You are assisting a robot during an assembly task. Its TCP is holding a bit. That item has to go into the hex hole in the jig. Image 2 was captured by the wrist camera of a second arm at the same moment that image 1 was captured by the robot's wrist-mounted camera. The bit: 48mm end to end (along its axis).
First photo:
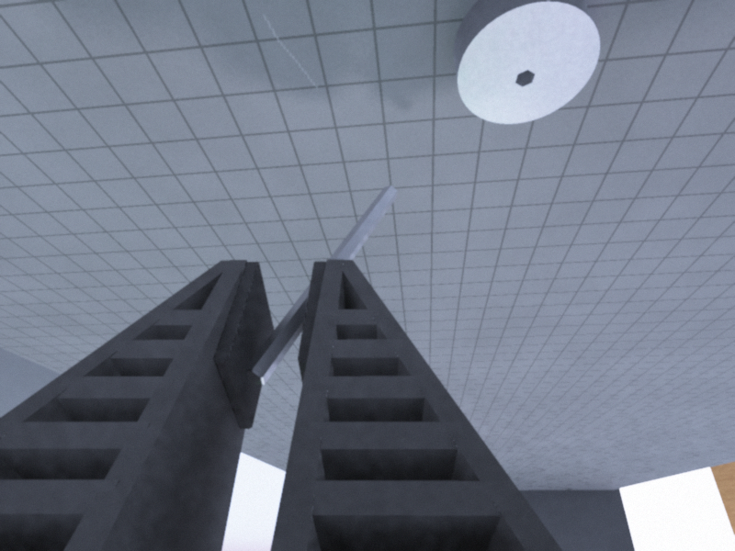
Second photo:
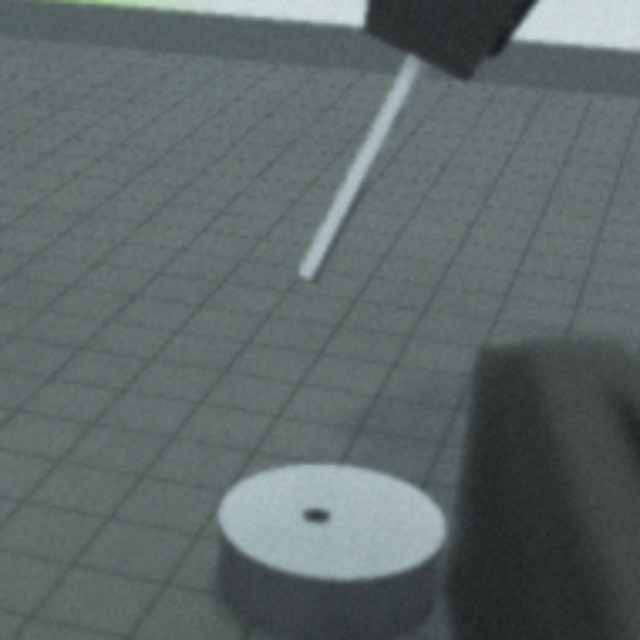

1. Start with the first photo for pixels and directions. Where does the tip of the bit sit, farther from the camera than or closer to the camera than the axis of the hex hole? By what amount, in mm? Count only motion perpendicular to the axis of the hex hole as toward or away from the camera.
Farther, 5 mm
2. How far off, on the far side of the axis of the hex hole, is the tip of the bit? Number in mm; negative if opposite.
5
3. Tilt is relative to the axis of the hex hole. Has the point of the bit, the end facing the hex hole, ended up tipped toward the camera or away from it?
Away from it
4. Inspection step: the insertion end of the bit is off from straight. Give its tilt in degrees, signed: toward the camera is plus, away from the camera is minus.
-23.7°
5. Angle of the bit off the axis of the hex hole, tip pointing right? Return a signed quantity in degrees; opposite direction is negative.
17.1
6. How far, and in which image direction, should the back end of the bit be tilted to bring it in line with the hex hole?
17.1° to the right
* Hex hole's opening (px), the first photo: x=525, y=78
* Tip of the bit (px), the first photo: x=390, y=191
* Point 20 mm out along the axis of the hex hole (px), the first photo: x=544, y=152
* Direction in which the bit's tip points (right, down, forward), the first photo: [0.39, -0.60, 0.70]
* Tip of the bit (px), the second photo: x=306, y=278
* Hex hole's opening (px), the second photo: x=316, y=515
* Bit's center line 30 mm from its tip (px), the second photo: x=415, y=66
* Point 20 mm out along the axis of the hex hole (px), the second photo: x=326, y=359
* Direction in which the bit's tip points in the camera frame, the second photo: [-0.44, 0.88, 0.17]
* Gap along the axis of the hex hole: 18 mm
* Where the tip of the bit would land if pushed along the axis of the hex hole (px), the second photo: x=299, y=406
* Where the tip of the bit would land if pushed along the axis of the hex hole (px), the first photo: x=389, y=127
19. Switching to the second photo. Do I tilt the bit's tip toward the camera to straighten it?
No.
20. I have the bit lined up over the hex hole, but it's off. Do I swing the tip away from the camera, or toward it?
Away from the camera.
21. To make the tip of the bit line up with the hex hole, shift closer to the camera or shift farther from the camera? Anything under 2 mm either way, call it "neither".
Closer
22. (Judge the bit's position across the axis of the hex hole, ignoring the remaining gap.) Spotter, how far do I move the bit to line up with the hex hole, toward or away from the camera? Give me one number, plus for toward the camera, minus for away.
+29 mm
